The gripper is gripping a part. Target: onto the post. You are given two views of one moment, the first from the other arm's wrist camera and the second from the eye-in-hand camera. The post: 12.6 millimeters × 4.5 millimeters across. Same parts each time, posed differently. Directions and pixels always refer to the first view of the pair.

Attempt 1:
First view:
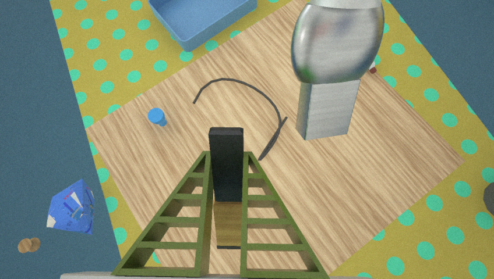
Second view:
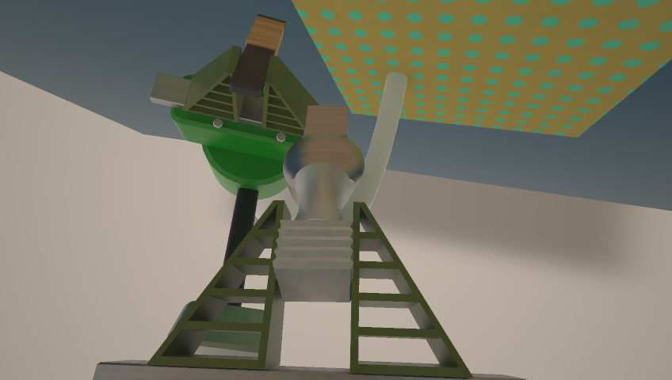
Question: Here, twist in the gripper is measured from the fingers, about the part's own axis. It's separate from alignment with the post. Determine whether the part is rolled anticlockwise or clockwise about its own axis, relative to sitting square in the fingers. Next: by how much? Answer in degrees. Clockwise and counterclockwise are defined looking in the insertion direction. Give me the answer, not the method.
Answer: 0.0°

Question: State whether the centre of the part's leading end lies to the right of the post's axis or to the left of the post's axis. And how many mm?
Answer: right, 34 mm

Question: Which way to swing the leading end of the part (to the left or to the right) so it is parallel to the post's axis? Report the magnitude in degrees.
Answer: 0.0°
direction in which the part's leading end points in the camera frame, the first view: [0.00, 0.82, 0.57]

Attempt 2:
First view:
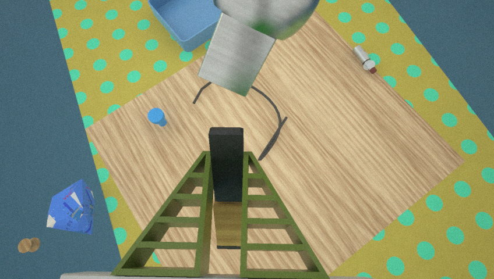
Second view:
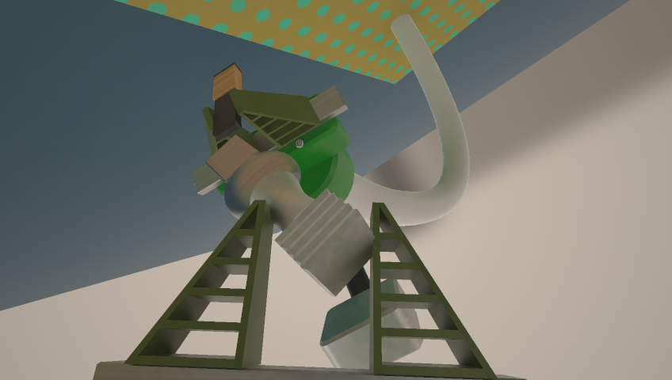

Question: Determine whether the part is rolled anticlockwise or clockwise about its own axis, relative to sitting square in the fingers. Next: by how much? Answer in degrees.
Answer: anticlockwise, 30.2°

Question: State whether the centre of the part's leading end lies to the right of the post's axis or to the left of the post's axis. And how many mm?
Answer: 0 mm

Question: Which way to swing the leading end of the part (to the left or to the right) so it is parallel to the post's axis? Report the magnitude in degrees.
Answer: right, 24.3°
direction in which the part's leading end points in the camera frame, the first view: [-0.42, 0.69, 0.58]

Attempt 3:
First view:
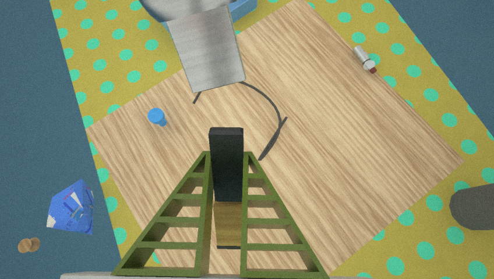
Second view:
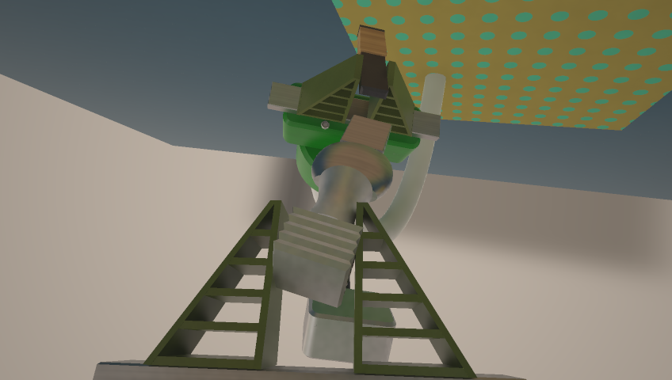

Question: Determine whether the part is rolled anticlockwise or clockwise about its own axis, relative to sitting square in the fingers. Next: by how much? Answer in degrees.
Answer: clockwise, 8.6°

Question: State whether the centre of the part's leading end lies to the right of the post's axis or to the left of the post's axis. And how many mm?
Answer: left, 1 mm

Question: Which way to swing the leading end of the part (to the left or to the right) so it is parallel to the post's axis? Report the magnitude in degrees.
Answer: left, 13.5°
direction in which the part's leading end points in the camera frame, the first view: [0.24, 0.82, 0.52]

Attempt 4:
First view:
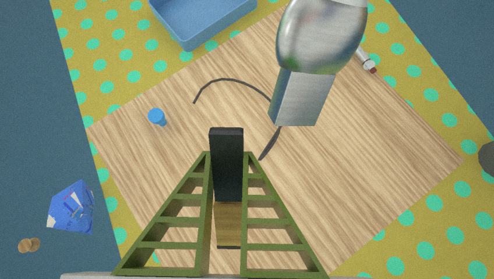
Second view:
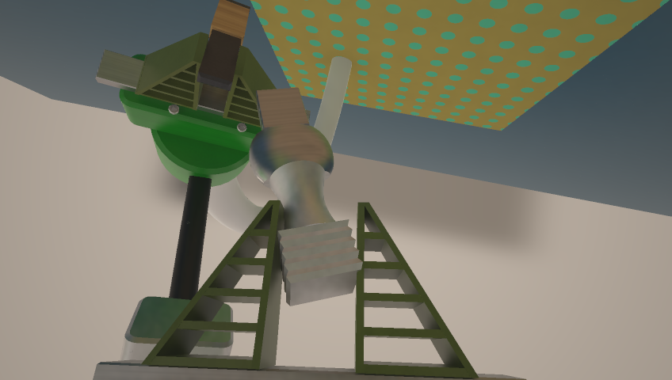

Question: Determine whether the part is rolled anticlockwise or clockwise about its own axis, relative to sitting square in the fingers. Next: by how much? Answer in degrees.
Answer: clockwise, 7.7°

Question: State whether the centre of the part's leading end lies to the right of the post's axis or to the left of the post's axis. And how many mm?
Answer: right, 24 mm

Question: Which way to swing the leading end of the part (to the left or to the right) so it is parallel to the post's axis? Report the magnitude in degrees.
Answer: right, 11.6°
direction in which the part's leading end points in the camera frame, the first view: [-0.20, 0.79, 0.58]

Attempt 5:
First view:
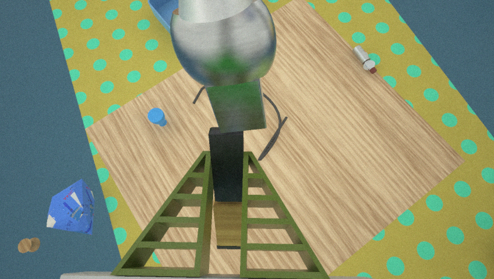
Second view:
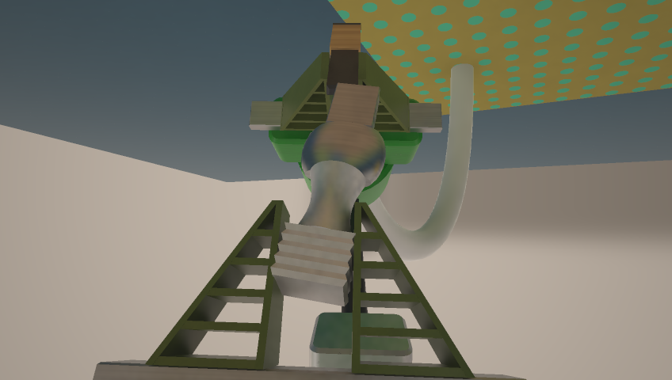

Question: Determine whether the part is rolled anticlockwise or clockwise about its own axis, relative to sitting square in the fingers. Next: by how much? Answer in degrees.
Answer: anticlockwise, 1.0°

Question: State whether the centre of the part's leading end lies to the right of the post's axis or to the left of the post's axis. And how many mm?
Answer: right, 6 mm

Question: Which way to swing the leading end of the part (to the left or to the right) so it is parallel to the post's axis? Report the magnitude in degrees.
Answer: left, 9.8°
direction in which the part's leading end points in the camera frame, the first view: [0.15, 0.66, 0.73]

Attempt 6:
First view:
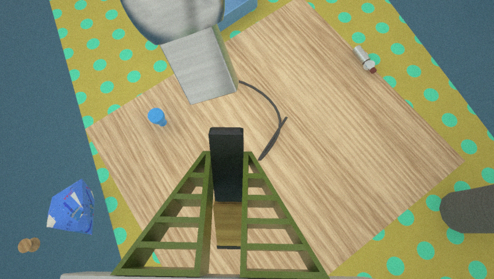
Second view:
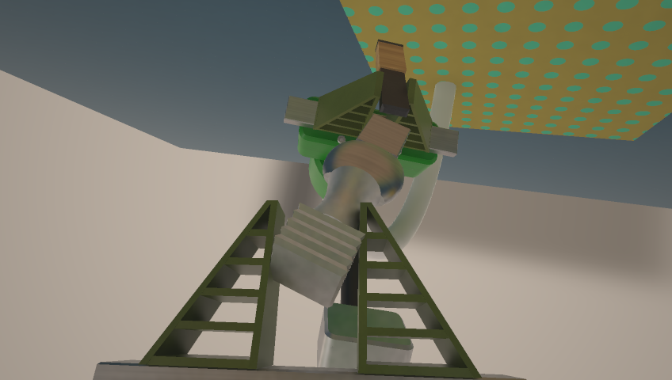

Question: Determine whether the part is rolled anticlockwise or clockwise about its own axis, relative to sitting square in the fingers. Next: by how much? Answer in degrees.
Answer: clockwise, 14.6°

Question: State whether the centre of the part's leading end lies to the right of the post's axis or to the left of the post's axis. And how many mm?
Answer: left, 3 mm

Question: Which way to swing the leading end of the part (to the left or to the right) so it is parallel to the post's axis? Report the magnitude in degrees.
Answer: left, 18.7°
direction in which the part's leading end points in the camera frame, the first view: [0.32, 0.78, 0.54]
